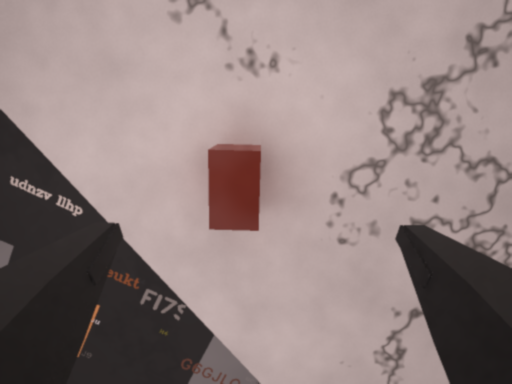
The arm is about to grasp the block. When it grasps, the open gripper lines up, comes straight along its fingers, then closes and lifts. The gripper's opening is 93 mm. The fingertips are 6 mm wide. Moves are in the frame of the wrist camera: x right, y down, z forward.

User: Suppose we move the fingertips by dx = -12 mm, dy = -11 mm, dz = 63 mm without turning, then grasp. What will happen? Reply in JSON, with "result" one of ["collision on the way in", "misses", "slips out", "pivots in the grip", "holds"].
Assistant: {"result": "holds"}
